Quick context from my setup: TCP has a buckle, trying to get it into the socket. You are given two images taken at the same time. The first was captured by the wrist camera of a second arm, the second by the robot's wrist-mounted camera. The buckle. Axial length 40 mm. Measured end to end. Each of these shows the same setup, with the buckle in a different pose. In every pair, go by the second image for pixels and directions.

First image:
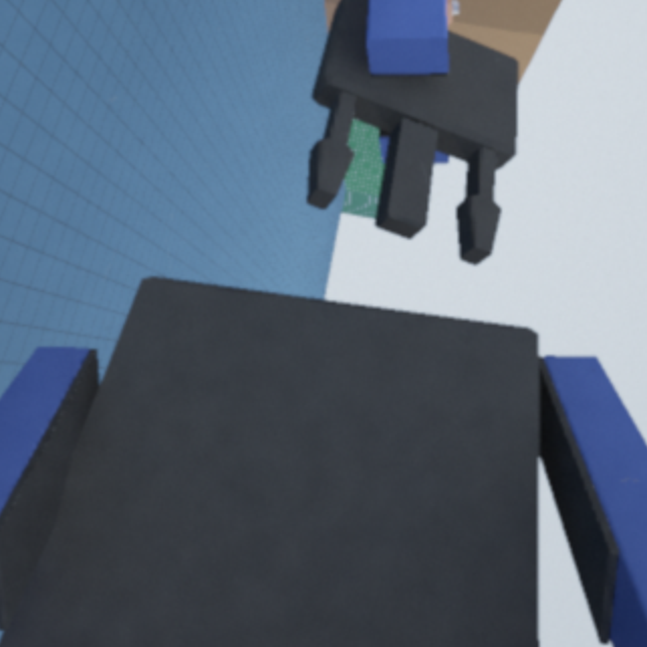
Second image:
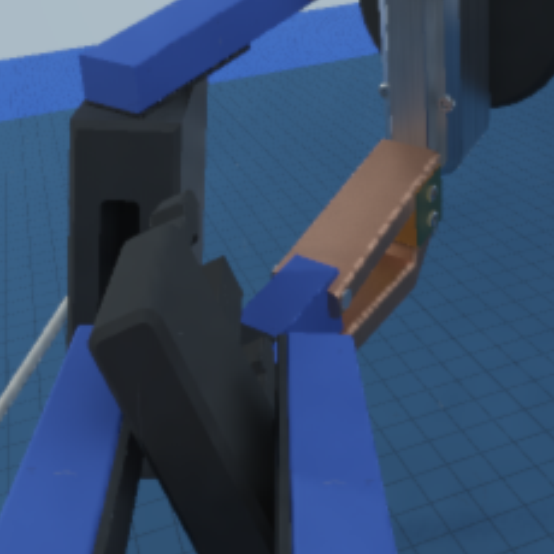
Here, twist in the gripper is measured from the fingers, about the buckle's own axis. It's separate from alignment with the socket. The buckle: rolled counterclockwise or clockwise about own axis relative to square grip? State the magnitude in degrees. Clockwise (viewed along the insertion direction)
counterclockwise, 28°
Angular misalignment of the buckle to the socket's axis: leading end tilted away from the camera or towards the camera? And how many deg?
0°
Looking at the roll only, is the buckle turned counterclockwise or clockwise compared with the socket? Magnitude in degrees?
counterclockwise, 28°
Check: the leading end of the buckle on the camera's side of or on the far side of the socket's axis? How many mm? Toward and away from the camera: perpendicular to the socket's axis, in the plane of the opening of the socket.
camera's side, 12 mm
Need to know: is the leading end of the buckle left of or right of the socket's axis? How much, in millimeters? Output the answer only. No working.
right, 14 mm
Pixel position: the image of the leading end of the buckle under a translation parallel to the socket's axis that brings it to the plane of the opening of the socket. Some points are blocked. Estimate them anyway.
[220, 251]

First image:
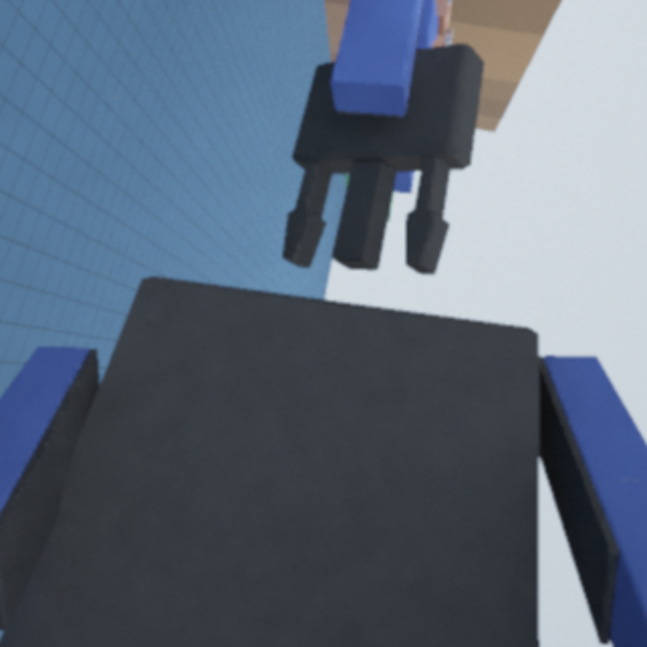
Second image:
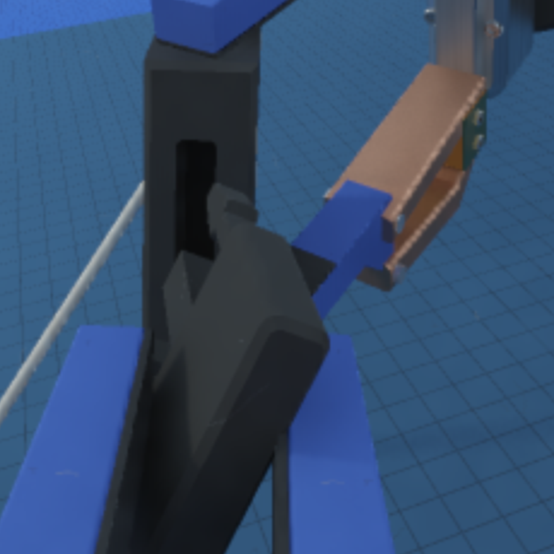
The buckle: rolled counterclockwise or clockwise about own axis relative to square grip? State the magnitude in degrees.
clockwise, 25°
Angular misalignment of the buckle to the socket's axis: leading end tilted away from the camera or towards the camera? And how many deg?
away, 5°
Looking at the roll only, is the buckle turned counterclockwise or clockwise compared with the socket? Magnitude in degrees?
clockwise, 25°
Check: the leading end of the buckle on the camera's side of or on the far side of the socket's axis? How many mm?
0 mm
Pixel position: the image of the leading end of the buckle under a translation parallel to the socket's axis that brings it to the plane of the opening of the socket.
[194, 237]

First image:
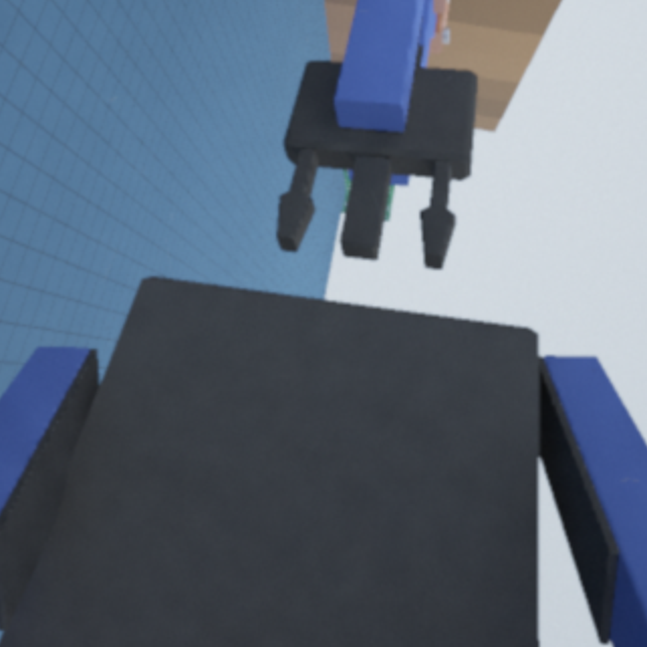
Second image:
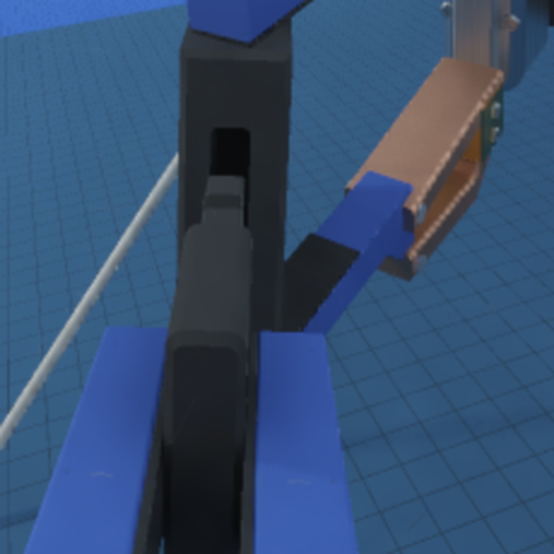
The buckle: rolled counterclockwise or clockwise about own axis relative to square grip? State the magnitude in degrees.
0°
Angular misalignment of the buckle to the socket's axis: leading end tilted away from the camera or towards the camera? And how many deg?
0°
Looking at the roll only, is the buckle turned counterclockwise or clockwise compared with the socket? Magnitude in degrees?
0°
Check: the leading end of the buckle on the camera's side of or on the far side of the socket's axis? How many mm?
0 mm
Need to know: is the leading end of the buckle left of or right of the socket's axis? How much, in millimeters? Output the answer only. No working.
0 mm
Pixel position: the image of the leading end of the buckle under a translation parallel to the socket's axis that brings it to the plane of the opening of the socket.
[228, 221]

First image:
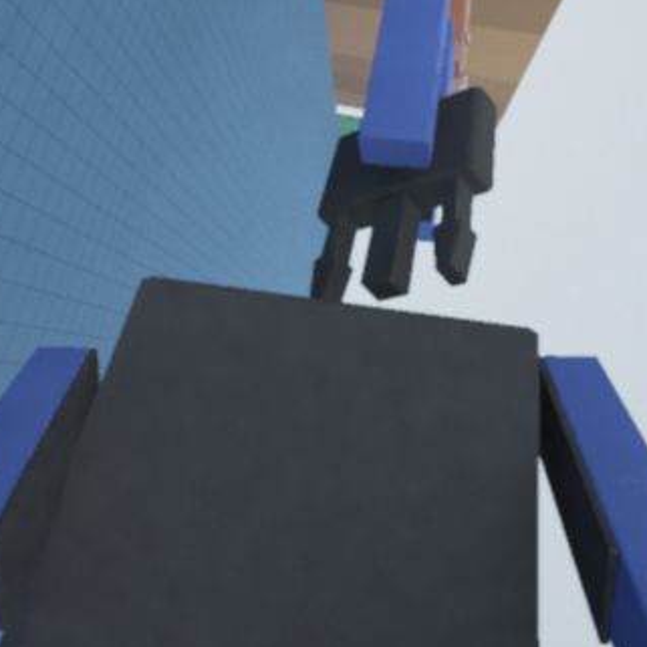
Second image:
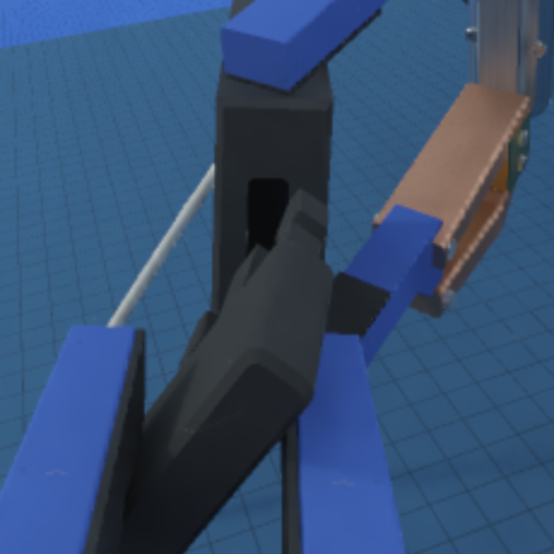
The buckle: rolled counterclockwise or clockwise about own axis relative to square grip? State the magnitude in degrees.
clockwise, 31°
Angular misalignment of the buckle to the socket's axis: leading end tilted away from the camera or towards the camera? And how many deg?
0°
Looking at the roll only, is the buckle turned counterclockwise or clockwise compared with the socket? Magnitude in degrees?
clockwise, 31°
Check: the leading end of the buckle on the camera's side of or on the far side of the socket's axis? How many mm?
camera's side, 5 mm
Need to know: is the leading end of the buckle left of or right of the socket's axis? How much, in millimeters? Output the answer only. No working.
left, 1 mm
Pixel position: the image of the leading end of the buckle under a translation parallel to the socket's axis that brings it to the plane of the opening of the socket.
[262, 244]
